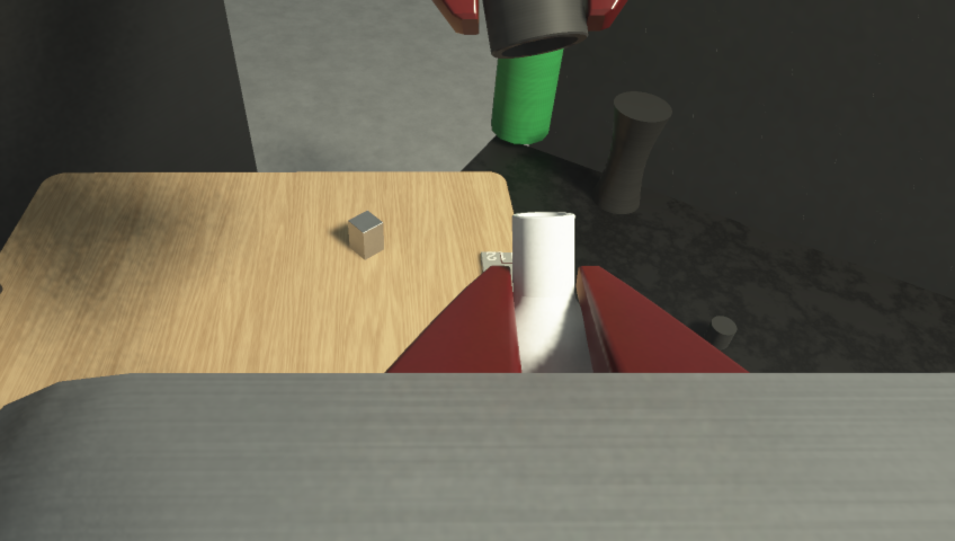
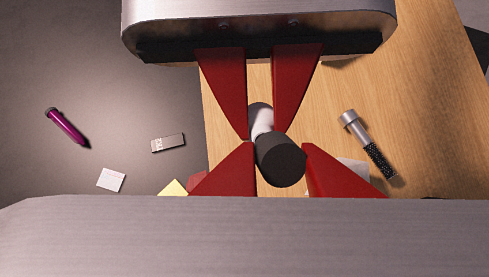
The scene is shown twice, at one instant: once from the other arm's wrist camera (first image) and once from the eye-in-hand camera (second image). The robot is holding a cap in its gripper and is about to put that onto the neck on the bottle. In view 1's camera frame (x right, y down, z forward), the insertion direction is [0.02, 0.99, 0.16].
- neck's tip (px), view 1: [543, 214]
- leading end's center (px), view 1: [539, 46]
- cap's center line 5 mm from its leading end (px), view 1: [534, 17]
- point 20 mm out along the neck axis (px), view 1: [542, 105]
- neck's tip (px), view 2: [264, 142]
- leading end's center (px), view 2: [272, 151]
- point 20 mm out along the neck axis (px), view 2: [267, 156]
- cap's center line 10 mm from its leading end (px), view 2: [279, 160]
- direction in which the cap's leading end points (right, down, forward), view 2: [-0.17, -0.29, 0.94]
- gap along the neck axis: 29 mm
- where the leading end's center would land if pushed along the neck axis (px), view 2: [266, 130]
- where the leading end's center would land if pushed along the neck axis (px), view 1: [540, 217]

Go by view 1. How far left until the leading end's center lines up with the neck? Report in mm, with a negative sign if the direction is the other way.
-1

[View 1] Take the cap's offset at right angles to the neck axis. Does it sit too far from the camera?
No.

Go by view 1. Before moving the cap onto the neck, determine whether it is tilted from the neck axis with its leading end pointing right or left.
right

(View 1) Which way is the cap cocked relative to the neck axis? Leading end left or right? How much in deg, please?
right, 9°

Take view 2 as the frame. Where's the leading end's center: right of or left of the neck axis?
right

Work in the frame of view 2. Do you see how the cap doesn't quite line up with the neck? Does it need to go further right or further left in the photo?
It needs to go further left.

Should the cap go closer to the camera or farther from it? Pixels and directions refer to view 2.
Farther

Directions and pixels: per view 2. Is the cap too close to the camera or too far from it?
Too close
